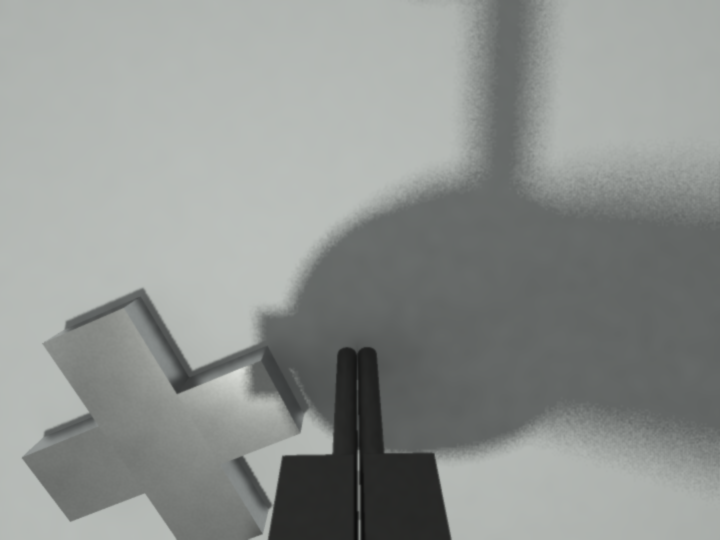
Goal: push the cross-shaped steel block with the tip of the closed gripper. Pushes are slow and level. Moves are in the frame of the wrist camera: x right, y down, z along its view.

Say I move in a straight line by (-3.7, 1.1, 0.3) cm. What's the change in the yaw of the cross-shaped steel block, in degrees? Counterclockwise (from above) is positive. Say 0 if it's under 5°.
0

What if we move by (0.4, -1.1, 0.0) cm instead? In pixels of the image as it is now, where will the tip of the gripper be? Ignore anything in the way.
(370, 330)

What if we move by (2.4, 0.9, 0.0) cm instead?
(433, 392)

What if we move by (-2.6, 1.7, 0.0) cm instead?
(276, 416)

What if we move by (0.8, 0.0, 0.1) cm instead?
(381, 363)
